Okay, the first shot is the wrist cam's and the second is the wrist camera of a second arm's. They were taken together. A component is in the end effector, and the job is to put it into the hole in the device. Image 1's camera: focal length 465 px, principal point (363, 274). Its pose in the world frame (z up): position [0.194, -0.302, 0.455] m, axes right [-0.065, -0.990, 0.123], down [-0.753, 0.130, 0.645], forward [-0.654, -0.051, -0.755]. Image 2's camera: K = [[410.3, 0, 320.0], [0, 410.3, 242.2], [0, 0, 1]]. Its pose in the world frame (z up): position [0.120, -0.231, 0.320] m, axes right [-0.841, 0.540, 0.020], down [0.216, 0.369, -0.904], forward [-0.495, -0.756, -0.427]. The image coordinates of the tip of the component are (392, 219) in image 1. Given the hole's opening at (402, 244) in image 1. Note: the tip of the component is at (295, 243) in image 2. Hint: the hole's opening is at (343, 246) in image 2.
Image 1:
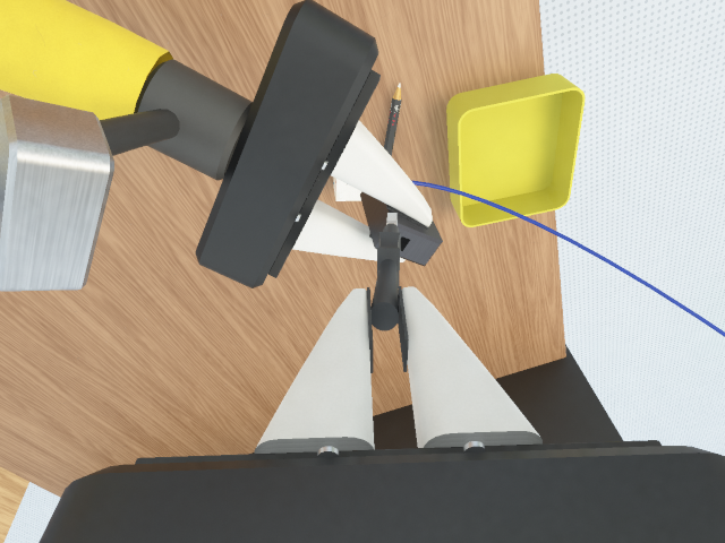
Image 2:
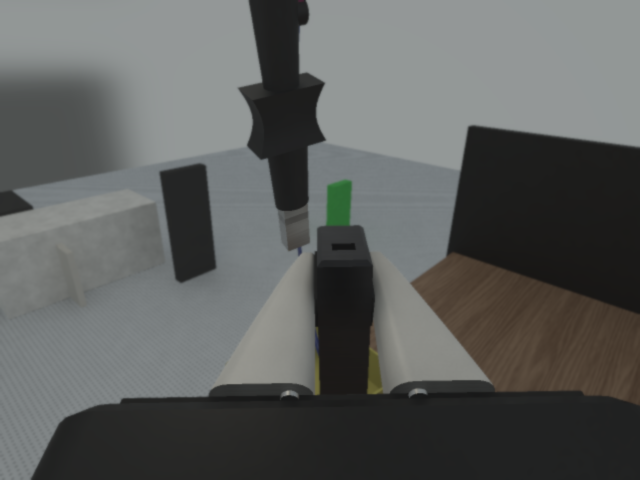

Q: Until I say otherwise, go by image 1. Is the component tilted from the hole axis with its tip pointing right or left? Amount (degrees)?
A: Right, 10°

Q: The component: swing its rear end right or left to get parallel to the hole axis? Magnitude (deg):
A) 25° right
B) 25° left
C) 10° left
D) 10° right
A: D

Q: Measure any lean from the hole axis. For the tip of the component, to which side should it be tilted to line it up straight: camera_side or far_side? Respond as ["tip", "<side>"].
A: ["tip", "camera_side"]

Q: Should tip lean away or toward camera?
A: toward

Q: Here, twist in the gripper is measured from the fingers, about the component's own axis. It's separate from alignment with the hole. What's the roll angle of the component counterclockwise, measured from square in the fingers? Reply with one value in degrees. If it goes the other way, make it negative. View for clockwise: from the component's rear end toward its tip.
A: 0

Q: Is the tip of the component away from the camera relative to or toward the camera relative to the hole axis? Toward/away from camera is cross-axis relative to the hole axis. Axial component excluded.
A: Toward

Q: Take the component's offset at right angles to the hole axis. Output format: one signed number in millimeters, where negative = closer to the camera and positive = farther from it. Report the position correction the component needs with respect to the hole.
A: 24.3

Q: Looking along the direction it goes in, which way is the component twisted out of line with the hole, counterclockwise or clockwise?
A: It's twisted 29° counterclockwise out of line.

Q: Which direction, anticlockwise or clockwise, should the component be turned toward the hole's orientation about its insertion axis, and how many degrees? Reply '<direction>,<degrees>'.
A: clockwise,29
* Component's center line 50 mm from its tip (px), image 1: (388, 269)
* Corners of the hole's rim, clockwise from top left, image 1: (402, 236), (410, 239), (402, 251), (394, 248)
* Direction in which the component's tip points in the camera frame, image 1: [0.09, -0.51, 0.86]
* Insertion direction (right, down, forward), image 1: [-0.14, -0.62, 0.77]
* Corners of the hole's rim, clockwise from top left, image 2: (331, 243), (354, 243), (356, 249), (332, 250)
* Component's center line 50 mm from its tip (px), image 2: (281, 81)
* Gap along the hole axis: 10.3 mm
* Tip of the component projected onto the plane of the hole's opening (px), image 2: (297, 272)
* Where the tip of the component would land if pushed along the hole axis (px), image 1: (388, 209)

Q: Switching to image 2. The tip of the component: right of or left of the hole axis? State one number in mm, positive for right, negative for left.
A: -16.0
